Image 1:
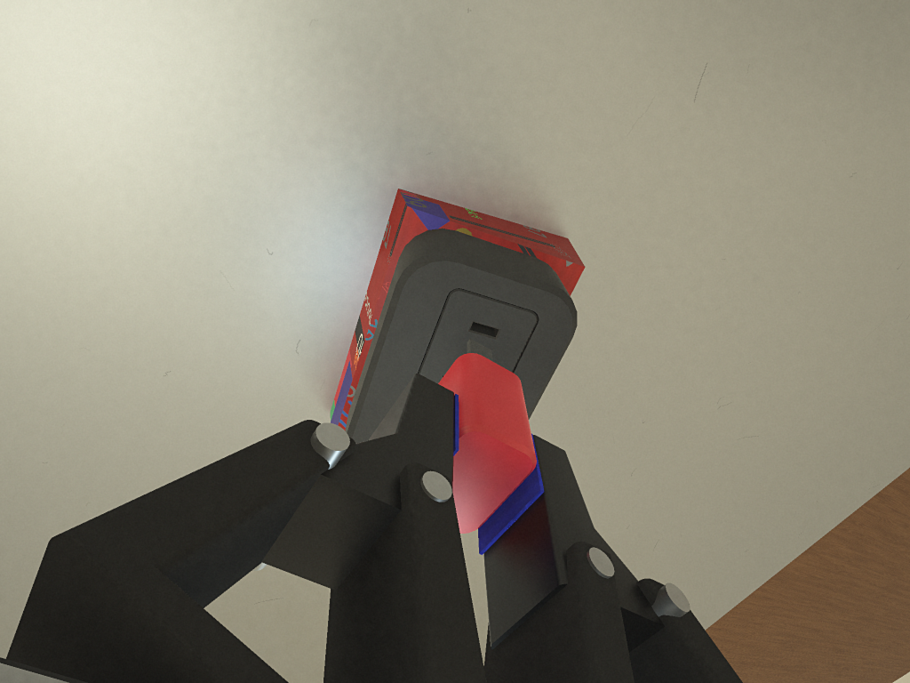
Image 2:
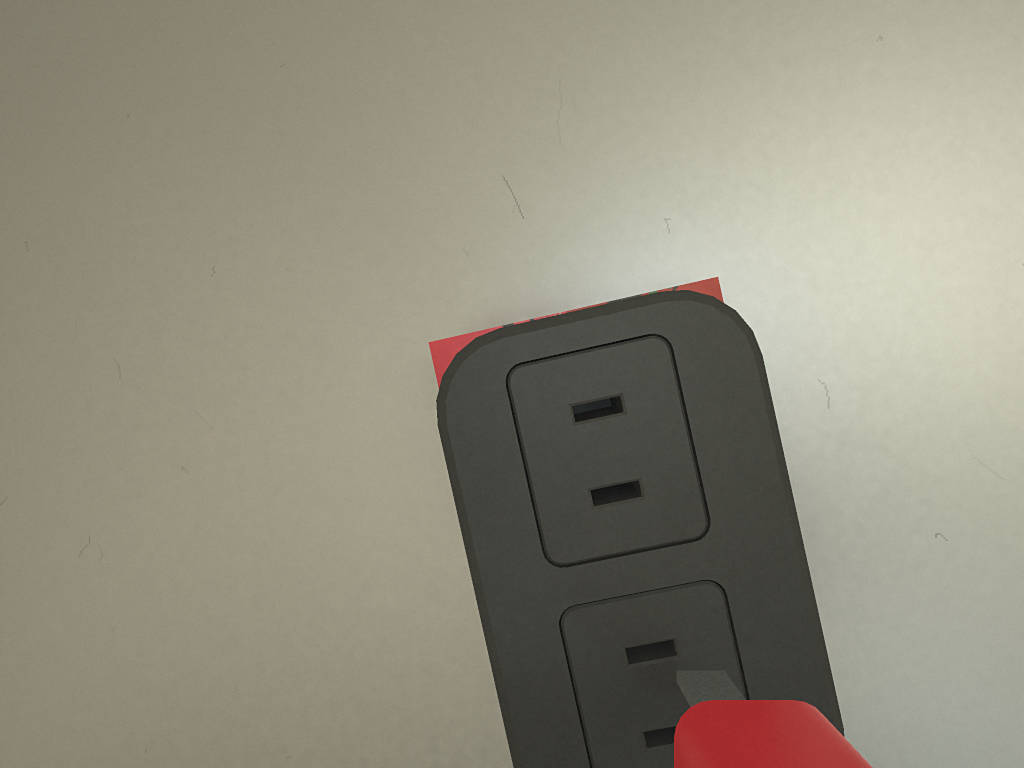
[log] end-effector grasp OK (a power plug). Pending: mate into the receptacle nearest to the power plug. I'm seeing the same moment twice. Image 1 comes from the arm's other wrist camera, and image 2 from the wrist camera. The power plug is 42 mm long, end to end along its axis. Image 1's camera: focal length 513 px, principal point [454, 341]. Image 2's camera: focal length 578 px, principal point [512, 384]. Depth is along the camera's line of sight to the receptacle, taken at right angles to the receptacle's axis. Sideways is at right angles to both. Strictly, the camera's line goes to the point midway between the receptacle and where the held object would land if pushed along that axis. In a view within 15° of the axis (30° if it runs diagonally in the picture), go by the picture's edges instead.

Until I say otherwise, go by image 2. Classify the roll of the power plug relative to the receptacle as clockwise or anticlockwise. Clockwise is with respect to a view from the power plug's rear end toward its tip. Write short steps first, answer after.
Across its tip, its midline runs from [675, 722] to [723, 722]
Matched to the receptacle, that would run from [676, 728] to [722, 717]
So it's rolled about 12° clockwise
So: Clockwise
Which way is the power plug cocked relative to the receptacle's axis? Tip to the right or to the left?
Left
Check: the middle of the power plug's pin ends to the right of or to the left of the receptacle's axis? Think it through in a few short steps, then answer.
Tip at [699, 722], receptacle at [660, 695]
Gap along the axis ≈ 8.3 mm
Pushed straight in, it lands at [684, 688]
Its miss has a component of 24.5 px to the right
Scale that way ≈ 6.83 px/mm
Offset = 24.5 / 6.83 = 3.6 mm
So: Right
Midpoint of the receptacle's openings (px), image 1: [475, 350]
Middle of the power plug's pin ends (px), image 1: [465, 364]
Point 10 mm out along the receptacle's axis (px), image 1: [479, 370]
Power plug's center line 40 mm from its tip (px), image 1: [468, 479]
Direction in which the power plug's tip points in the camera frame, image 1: [0.00, -0.48, 0.88]
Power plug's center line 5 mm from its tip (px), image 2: [712, 746]
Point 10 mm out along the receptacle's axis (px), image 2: [676, 738]
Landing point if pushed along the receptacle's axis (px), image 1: [462, 347]
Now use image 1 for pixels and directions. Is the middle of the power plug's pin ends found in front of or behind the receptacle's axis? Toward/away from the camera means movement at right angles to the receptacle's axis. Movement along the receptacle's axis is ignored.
In front
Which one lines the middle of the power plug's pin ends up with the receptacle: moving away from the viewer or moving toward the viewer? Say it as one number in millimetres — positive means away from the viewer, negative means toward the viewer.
+1.4
